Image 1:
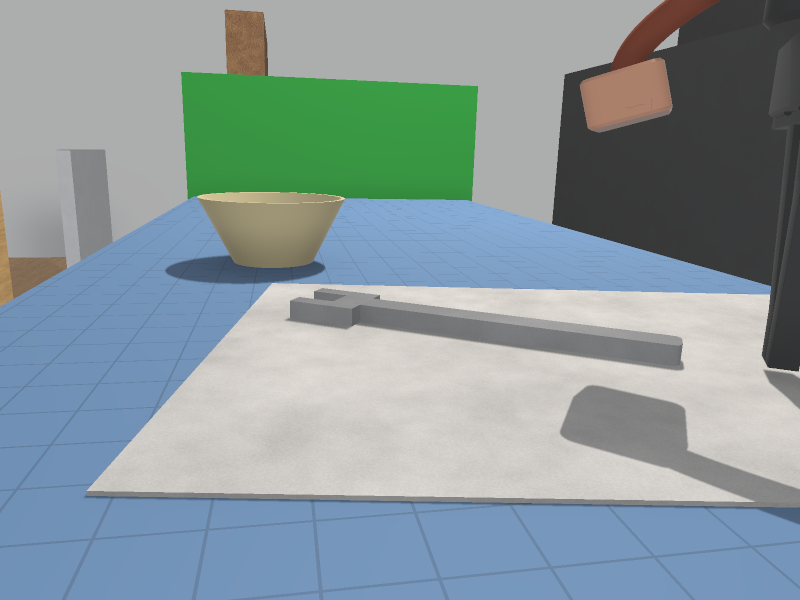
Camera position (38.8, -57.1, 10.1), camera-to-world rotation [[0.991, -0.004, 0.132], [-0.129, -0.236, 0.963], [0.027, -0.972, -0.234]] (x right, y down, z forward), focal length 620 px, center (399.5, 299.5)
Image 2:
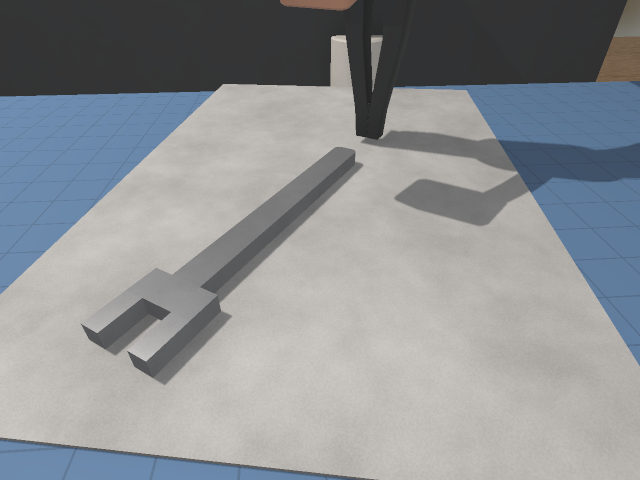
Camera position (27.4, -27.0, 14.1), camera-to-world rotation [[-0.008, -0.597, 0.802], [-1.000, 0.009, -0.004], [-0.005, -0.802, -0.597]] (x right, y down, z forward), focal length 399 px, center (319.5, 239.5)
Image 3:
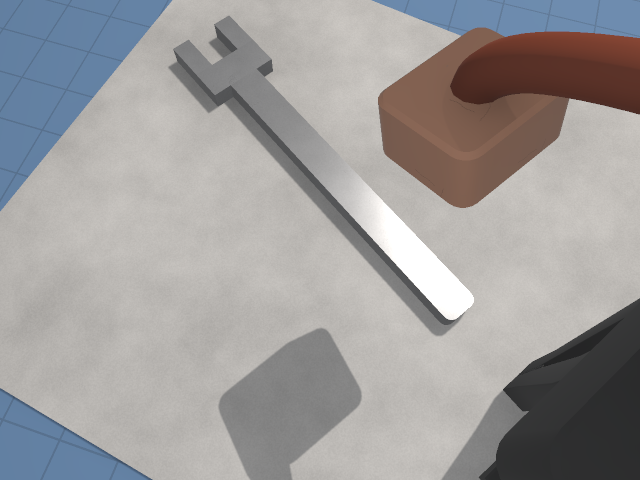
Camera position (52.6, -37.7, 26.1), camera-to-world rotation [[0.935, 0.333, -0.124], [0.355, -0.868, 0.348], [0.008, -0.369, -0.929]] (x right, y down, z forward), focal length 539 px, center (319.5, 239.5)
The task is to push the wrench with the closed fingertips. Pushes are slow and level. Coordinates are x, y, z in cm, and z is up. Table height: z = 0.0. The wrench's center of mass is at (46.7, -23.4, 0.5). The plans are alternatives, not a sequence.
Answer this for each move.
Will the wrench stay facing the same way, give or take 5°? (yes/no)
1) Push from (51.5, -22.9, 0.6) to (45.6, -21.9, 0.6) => yes
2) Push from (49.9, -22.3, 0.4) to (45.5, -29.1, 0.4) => no
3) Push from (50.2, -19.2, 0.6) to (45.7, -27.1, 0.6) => no
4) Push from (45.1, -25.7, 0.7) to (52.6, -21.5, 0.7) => no
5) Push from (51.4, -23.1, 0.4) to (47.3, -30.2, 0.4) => no
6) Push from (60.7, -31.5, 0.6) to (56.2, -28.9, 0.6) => yes
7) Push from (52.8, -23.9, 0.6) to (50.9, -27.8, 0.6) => no
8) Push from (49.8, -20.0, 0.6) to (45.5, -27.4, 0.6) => no
